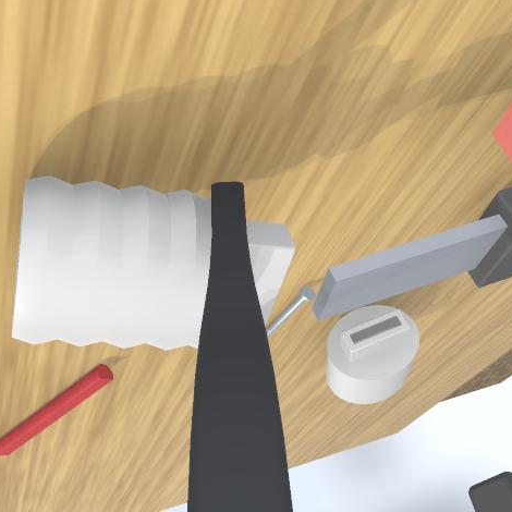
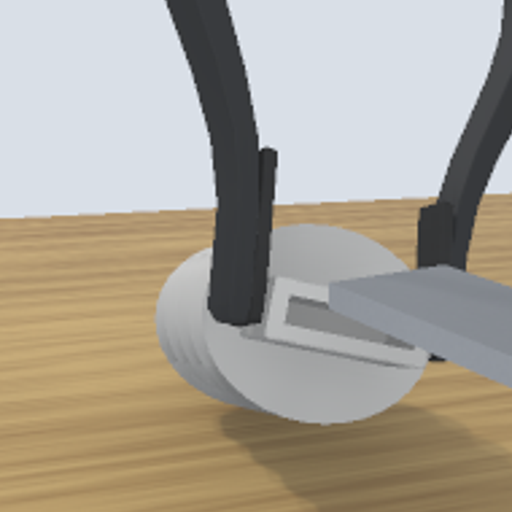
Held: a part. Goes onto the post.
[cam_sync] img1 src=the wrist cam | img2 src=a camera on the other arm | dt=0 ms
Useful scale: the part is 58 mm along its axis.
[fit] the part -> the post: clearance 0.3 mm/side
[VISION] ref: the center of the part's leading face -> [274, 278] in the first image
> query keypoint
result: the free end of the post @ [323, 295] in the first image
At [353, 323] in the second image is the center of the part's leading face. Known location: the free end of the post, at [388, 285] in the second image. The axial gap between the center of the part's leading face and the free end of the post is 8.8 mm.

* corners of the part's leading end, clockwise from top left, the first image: [286, 222], [297, 248], [264, 331], [255, 304]
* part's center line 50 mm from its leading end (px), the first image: [57, 262]
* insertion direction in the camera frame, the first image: [0.94, -0.27, 0.22]
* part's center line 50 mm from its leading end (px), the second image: [262, 324]
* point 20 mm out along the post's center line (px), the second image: [313, 257]
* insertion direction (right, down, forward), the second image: [0.60, 0.20, -0.77]
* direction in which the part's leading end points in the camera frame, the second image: [0.40, -0.05, -0.92]
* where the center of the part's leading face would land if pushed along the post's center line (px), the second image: [387, 338]
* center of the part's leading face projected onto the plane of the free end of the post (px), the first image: [309, 267]
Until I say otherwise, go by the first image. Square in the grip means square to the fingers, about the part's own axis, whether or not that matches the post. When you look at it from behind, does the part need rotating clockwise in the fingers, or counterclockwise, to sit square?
clockwise
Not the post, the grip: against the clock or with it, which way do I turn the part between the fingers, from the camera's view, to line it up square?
with
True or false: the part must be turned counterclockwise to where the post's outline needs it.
False
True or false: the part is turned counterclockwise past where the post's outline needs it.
True
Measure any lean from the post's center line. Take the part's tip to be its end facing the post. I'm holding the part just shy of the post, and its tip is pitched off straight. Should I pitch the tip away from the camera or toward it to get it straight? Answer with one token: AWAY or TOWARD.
TOWARD
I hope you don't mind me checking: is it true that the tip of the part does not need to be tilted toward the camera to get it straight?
No
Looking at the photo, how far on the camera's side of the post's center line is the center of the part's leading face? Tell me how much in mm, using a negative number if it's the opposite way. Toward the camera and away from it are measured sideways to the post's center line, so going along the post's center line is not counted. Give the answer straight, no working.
-3
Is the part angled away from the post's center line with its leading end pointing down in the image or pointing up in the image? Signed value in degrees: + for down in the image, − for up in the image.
20.0
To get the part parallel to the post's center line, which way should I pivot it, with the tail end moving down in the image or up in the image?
down
